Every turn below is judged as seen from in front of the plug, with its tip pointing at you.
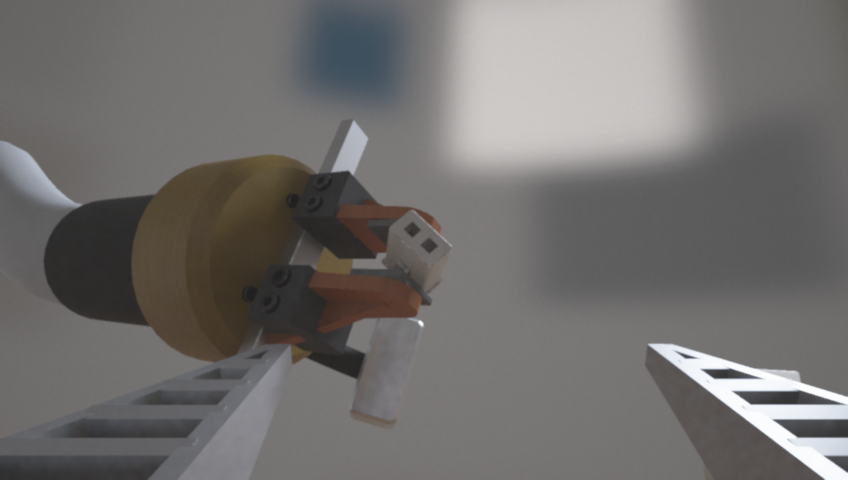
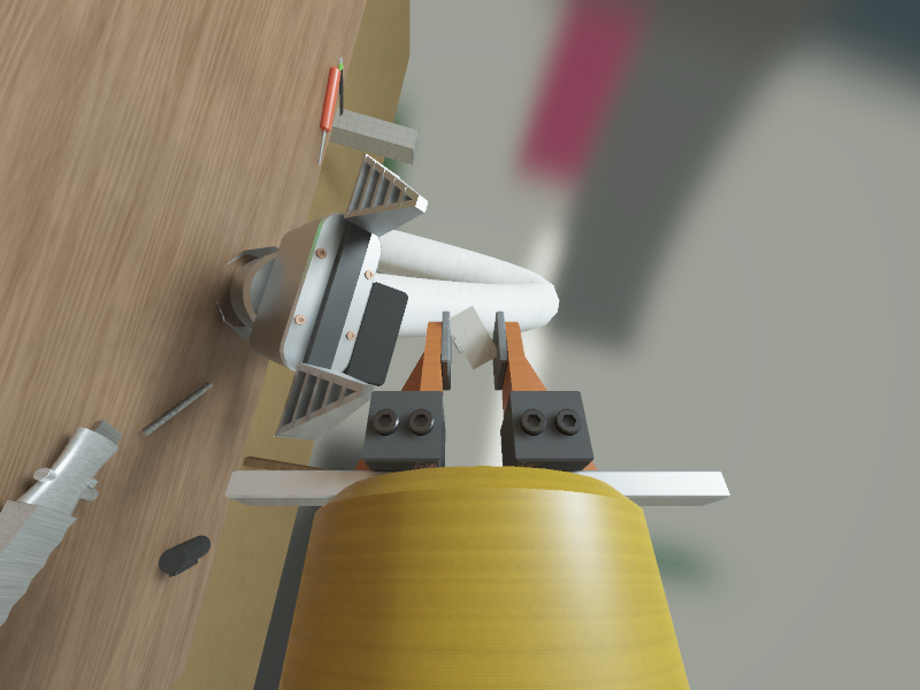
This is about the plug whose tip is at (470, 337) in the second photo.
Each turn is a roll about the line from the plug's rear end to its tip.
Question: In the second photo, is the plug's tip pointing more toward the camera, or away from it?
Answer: away
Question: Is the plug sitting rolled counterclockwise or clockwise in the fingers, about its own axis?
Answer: clockwise
